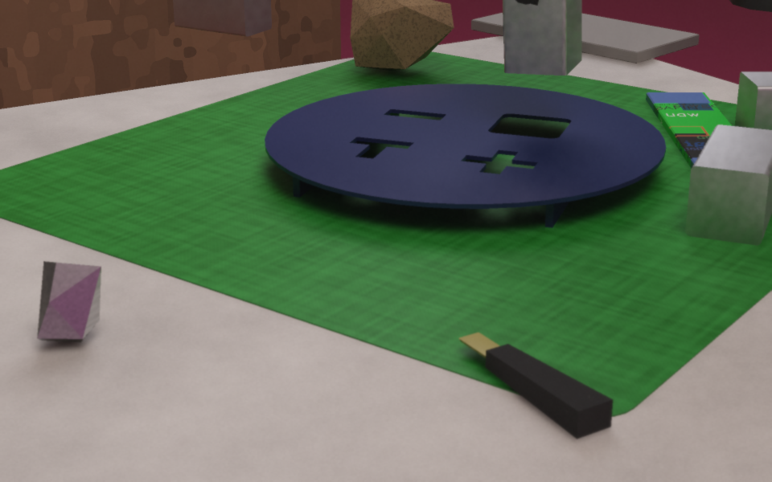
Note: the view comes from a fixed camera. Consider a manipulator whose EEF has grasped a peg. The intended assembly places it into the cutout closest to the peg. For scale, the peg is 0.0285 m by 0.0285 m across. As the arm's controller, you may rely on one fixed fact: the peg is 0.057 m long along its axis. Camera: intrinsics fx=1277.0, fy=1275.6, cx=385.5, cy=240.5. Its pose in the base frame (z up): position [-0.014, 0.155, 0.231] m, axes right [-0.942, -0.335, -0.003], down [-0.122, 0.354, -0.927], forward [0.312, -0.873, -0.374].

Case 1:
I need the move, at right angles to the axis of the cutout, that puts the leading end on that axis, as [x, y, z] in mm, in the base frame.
[4.8, 0.8, 0.0]
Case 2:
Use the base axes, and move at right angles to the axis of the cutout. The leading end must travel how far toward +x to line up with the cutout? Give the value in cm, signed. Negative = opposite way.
0.48
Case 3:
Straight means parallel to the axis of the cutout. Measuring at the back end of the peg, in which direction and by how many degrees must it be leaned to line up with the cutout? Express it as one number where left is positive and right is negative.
-3°
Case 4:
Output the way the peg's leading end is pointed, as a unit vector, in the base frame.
[-0.05, -0.02, -1.00]
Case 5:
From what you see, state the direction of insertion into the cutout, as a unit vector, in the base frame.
[0.00, 0.00, -1.00]
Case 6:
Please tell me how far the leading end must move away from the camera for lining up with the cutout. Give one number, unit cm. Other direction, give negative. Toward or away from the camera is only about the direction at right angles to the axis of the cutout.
0.03
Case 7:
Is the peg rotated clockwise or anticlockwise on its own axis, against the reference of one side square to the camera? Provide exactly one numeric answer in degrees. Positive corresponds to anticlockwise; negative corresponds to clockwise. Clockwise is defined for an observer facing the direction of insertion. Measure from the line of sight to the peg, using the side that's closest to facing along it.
-16
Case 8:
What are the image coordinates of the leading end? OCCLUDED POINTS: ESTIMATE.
[543, 66]
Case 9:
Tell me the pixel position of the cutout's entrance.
[530, 125]
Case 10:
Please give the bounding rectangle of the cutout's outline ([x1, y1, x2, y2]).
[486, 112, 573, 139]
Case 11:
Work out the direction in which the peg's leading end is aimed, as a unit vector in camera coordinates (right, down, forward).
[0.06, 0.93, 0.37]
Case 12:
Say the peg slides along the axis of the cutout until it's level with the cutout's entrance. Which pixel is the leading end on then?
[540, 126]
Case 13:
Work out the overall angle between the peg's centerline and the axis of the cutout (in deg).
3 degrees
